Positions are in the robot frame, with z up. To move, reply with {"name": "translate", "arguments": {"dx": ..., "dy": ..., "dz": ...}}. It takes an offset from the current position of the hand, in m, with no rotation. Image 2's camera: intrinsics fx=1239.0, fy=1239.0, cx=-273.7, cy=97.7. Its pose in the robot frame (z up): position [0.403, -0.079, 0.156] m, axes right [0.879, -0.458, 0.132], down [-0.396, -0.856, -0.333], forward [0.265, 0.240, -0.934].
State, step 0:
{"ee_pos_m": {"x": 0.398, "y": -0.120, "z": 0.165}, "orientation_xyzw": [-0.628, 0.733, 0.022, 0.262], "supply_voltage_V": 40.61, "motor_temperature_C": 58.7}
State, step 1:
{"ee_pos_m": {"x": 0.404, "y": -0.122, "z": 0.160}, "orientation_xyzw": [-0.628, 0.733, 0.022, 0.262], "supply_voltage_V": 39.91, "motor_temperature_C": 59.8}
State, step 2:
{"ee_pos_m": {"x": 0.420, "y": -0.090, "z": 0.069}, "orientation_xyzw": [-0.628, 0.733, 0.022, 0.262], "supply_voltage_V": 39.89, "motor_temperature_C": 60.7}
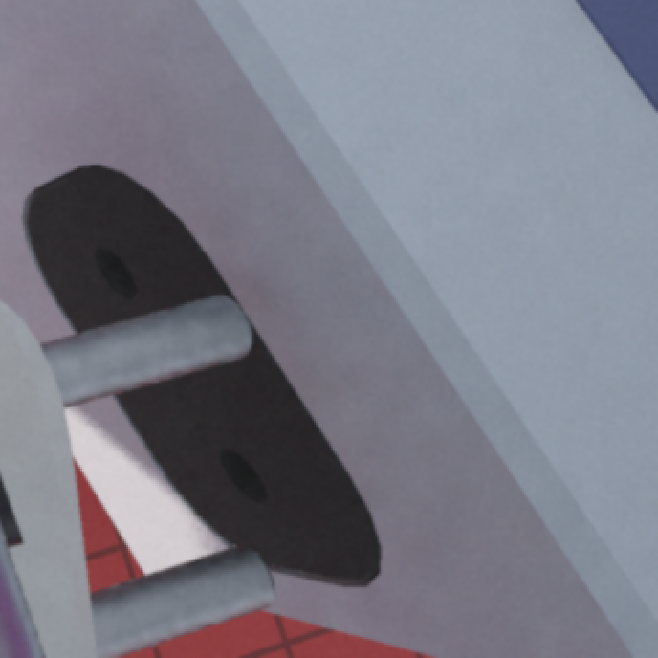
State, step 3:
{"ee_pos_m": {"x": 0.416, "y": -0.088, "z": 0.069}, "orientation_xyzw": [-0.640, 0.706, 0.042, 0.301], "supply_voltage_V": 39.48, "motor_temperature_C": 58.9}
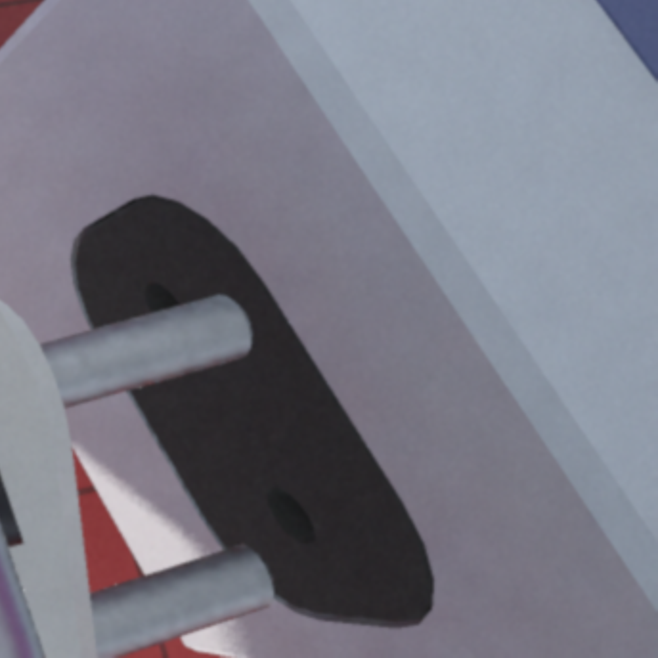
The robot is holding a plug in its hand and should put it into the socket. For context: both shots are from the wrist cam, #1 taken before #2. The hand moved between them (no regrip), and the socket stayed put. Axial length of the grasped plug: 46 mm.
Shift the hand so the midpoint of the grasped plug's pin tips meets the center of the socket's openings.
{"name": "translate", "arguments": {"dx": 0.009, "dy": 0.000, "dz": -0.016}}
